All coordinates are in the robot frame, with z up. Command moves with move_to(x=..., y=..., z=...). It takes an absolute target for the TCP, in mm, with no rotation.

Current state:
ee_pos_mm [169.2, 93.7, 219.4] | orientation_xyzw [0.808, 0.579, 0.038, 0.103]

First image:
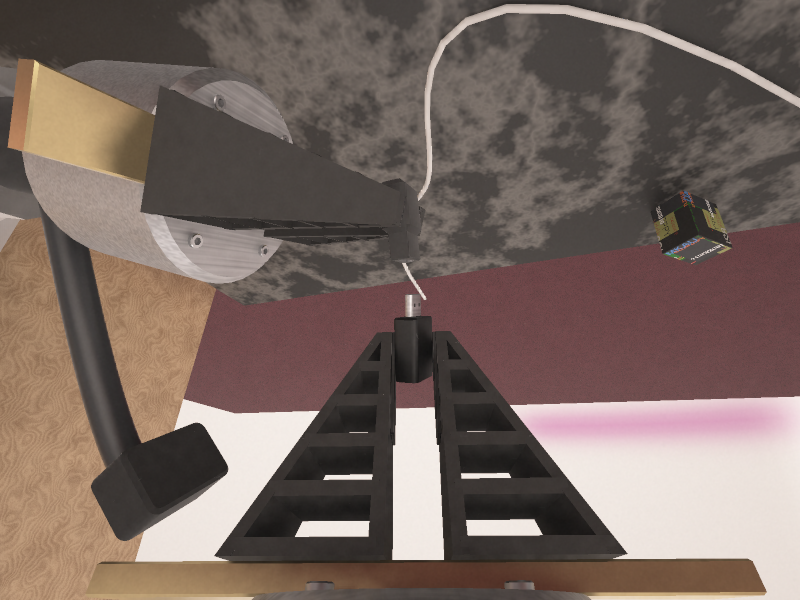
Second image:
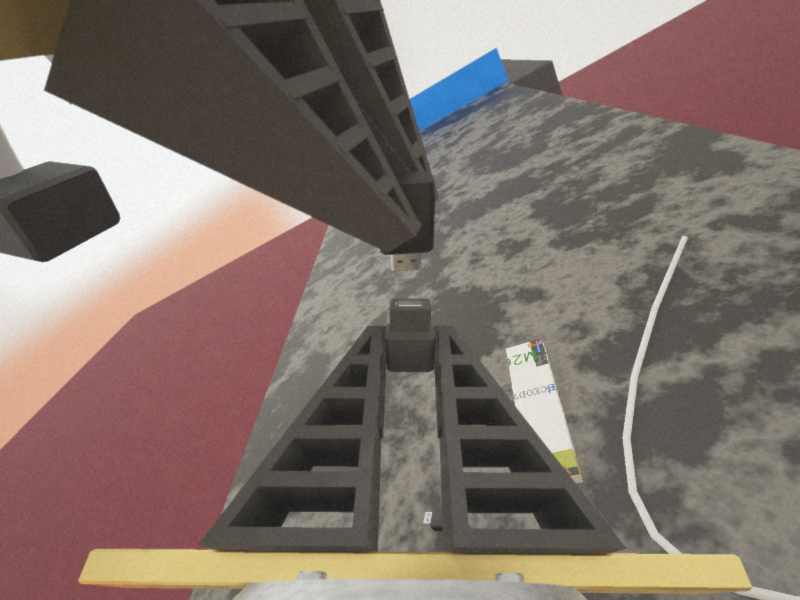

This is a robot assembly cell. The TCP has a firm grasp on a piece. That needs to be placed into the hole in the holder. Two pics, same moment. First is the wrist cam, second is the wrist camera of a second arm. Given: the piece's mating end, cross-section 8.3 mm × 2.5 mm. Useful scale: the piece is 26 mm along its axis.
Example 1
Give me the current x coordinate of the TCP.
169.2 mm
